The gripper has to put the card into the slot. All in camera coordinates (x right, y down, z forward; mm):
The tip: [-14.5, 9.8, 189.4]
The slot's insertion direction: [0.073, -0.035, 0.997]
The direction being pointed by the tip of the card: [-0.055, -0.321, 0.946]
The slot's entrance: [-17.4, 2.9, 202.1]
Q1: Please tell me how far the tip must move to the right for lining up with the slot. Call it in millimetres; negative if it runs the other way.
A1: -3.8

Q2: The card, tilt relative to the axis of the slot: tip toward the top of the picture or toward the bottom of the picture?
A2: up

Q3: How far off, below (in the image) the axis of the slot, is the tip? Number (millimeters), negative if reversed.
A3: 6.5

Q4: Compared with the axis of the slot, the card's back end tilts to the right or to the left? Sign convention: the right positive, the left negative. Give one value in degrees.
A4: 7
